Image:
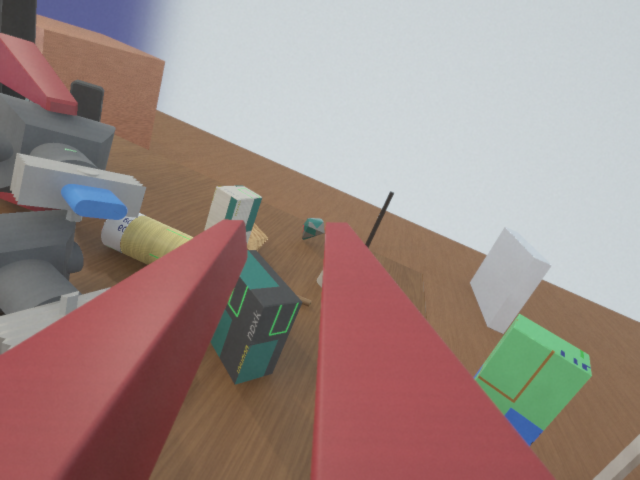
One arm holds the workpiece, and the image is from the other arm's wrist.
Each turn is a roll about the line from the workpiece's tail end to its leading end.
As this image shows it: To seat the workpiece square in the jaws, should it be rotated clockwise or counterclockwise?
Counterclockwise
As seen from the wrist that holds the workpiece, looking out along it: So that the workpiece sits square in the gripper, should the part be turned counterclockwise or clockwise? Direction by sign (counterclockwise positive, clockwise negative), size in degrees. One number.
-7
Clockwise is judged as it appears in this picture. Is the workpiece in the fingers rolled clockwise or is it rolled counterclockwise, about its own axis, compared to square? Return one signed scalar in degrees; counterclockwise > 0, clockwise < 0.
-7
